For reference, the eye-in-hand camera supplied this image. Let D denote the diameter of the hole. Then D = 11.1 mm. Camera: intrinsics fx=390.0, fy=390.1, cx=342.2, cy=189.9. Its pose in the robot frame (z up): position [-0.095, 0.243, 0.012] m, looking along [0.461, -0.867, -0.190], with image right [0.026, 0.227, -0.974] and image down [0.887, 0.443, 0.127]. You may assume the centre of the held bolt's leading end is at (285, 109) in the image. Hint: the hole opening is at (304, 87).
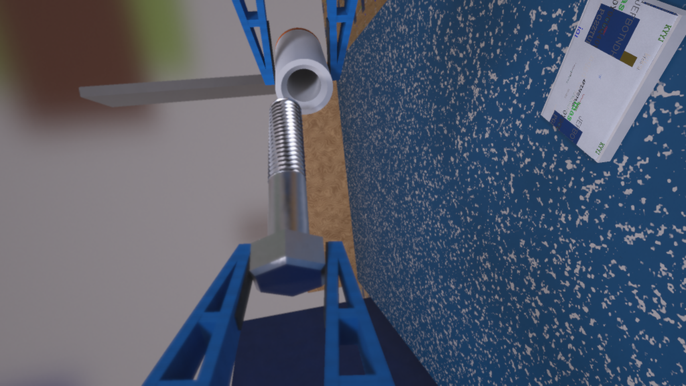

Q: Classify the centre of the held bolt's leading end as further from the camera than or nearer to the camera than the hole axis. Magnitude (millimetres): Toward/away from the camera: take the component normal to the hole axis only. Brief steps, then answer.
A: Tip at (285, 109), hole at (304, 87)
Gap along the axis ≈ 8.1 mm
Pushed straight in, it lands at (284, 99)
Its miss has a component of 9.8 px further from the camera
Scale that way ≈ 2.99 px/mm
Offset = 9.8 / 2.99 = 3.3 mm
Final answer: further, 3.3 mm
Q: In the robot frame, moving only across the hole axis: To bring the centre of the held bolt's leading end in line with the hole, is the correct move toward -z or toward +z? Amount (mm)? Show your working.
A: Move to the right ≈ 6.6 mm, along [-0.02, 0.10, -1.00]
Move further from the camera ≈ -3.3 mm, along [0.99, -0.15, -0.03]
z: 6.6 × -1.0 + -3.3 × -0.03 = -6.5 mm
Final answer: -z, 6.5 mm
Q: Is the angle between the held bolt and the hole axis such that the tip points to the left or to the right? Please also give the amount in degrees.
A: right, 2°
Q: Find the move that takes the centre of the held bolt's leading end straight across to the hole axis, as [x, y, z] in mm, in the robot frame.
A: [-3.4, 1.1, -6.4]
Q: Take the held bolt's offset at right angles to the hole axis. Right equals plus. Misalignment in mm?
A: -6.6 mm
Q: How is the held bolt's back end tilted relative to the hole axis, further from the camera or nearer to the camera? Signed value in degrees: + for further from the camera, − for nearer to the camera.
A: 15
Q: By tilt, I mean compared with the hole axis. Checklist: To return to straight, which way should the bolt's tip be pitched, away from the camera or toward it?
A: The tip should be pitched 15° away from the camera.
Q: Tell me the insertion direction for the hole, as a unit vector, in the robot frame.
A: [-0.15, -0.98, -0.09]
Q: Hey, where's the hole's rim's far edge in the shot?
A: (305, 104)
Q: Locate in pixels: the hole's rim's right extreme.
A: (321, 86)
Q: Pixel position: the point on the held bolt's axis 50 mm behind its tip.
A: (289, 252)
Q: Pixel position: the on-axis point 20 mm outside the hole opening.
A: (308, 114)
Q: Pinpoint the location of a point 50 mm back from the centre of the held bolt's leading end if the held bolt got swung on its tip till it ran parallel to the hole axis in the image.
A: (290, 212)
